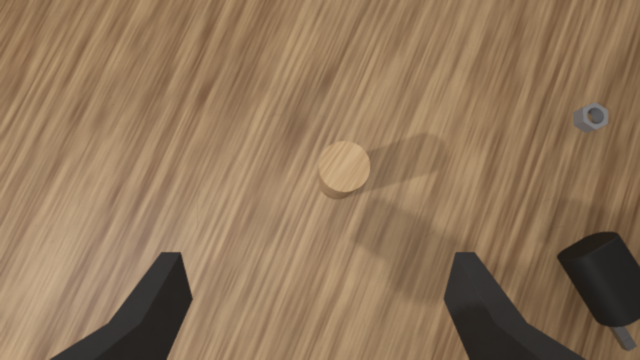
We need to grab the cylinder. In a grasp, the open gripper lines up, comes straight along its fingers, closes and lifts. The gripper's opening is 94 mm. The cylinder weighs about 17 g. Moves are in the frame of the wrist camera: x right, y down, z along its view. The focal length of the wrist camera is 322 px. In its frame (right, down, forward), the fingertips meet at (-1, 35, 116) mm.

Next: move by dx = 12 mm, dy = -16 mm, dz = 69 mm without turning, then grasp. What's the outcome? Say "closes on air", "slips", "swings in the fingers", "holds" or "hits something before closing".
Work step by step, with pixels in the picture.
Open fingertips: (257, 212) and (421, 212)
Their height above the table: 24 mm
Way in: clear.
The fingers overlap it by 1 mm from their tips.
They meet a corner or a slope.
That's too steep for friction to hold.
Answer: slips
